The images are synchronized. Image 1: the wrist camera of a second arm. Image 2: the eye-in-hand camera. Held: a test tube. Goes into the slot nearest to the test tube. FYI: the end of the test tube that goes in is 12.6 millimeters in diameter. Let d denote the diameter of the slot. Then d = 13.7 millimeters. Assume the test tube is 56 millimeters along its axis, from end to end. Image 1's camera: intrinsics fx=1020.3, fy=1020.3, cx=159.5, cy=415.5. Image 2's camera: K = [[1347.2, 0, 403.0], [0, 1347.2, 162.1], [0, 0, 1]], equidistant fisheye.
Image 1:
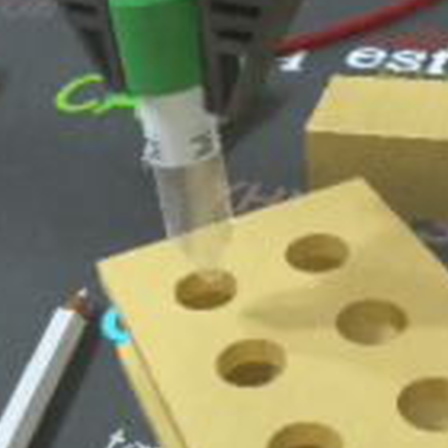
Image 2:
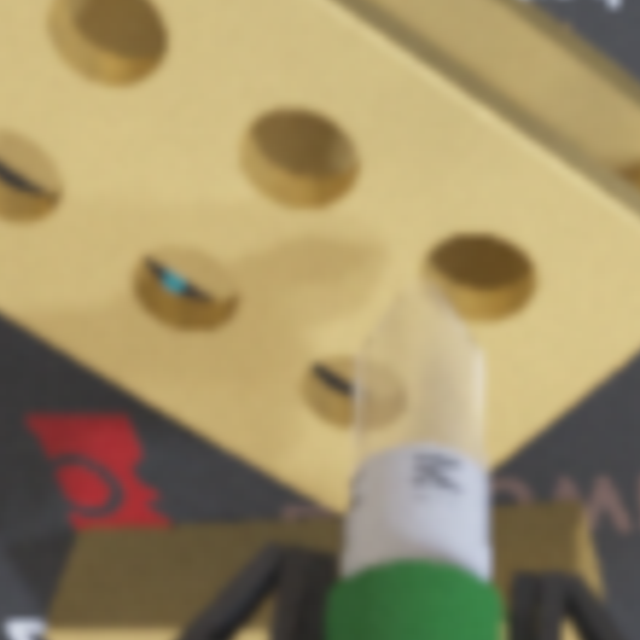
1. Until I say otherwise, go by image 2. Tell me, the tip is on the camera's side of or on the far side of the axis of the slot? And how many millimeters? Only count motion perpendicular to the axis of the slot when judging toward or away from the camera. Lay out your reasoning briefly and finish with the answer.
Image 2: tip at (421, 288), slot at (478, 279)
Image 1: tip at (210, 278), slot at (206, 289)
Let g be the gap along the axis, d the offset away from image 2's camera, and s the offset to the right in image 2
s ≈ -6.1 mm
In image 2 it looks 1.7 mm out along the axis: 0.64 g + 0.77 d + 0.02 s = 1.7
In image 1 it looks 1.2 mm across the axis (right is positive): 0.69 d - 0.72 s = 1.2
Solving: g = 8.4 mm, d = -4.6 mm
Final answer: Camera's side, 4.6 mm
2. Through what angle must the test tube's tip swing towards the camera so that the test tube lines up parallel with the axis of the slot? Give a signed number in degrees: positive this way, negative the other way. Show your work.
If it were straight, the test tube would be seen about 40° from end-on
It's seen about 43° from end-on
Its back end leans 43 - 40 = 3° away from the camera, so its tip points towards the camera
Final answer: -3
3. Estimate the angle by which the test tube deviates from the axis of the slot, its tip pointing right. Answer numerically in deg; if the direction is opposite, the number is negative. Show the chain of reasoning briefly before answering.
Tip at (421, 288)
30 mm back along its center line: (416, 509)
If it were straight, that would be at (384, 497)
The difference has a component of 33.4 px right
At about 10.98 px/mm, that's 33.4 / 10.98 = 3.0 mm
Its back end leans asin(3.0 / 30) = 6° that way, so its tip points left
Final answer: -6
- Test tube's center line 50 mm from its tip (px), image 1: (160, 25)
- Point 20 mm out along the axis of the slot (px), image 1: (194, 208)
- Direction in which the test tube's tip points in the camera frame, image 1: [0.20, 0.75, 0.63]
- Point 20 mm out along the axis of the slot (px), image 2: (463, 401)
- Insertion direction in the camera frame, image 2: [0.12, -0.56, 0.82]
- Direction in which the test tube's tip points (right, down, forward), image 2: [0.02, -0.61, 0.79]
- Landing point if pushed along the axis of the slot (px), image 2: (429, 240)
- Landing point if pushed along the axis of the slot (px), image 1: (215, 311)
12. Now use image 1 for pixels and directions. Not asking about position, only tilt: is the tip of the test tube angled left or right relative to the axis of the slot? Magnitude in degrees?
Right, 3°
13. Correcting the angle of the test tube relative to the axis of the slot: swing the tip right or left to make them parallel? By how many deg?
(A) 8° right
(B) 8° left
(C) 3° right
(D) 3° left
D
